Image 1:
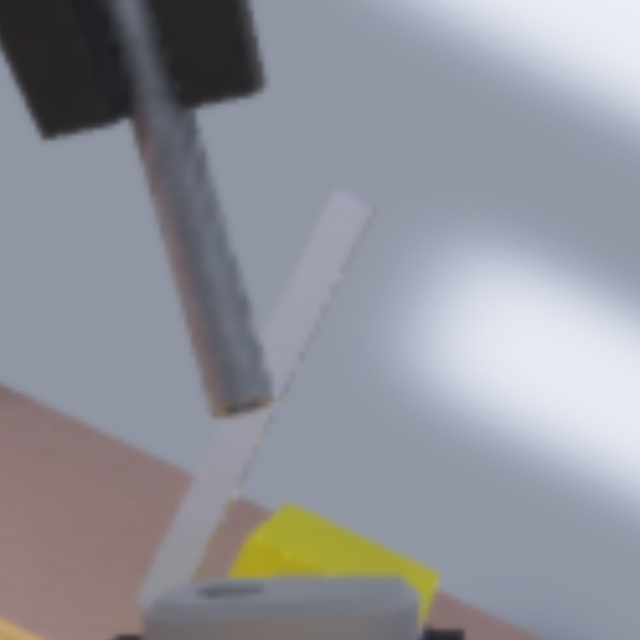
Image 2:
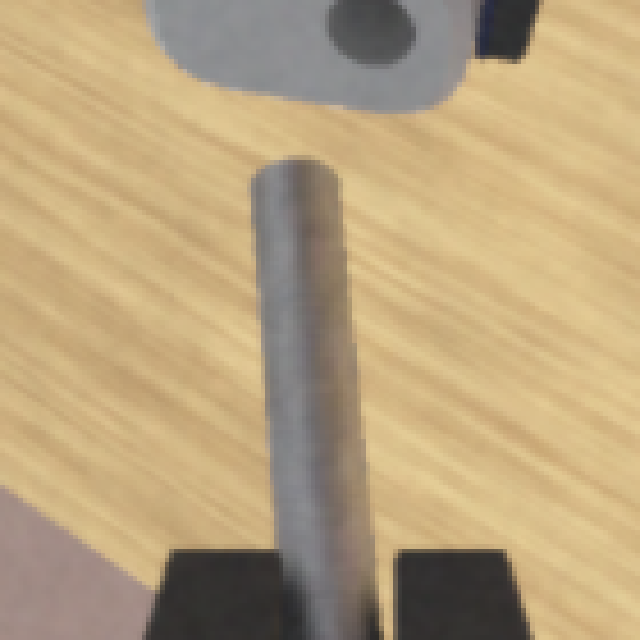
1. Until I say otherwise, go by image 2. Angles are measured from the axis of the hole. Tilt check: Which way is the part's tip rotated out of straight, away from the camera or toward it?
The tip is rotated 7° toward the camera.
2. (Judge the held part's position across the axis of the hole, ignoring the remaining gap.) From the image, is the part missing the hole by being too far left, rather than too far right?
Yes
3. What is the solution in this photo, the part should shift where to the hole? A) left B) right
B
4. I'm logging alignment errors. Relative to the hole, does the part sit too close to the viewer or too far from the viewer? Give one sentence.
It sits too far from the viewer.
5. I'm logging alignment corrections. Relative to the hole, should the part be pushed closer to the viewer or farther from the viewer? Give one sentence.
It should be pushed closer to the viewer.
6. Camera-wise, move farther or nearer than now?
Nearer
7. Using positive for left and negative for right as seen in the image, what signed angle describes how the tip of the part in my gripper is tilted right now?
19°
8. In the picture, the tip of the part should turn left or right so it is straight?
right
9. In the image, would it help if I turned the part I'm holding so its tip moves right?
Yes
